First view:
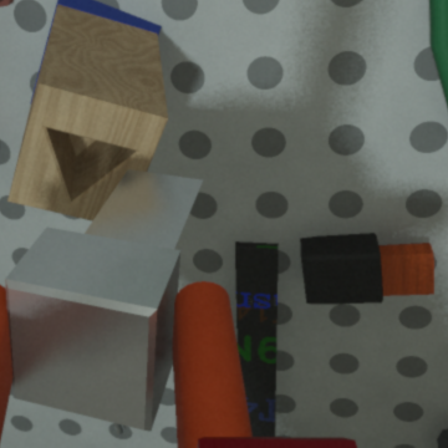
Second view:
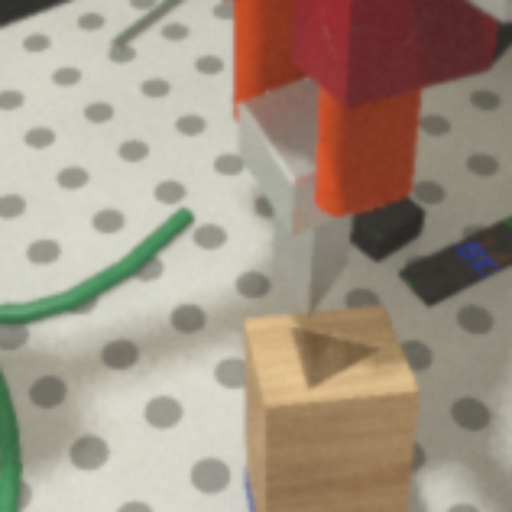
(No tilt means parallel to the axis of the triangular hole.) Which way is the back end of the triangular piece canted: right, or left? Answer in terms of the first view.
It's canted left.
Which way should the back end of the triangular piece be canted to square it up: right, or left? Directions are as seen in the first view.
It should be canted right.
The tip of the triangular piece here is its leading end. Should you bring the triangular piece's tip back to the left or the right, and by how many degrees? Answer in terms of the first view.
The left, 17°
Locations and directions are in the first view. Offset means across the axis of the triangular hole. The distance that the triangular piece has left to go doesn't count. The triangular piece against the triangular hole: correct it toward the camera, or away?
toward the camera
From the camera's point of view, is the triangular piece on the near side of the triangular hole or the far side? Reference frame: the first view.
The far side.
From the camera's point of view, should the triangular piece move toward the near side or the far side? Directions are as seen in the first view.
Toward the near side.
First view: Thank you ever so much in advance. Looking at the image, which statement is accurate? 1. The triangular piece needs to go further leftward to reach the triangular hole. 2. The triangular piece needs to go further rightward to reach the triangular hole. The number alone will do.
1
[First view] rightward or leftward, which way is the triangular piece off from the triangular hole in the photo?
rightward
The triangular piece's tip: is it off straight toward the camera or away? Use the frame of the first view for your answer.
Away, by 9°.
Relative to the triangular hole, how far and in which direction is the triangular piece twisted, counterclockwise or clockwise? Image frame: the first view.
It's twisted 17° counterclockwise.
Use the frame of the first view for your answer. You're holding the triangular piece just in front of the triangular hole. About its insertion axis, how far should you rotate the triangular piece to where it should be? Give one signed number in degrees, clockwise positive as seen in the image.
+17°
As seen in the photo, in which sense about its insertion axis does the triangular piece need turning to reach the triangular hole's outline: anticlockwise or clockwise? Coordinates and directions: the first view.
clockwise
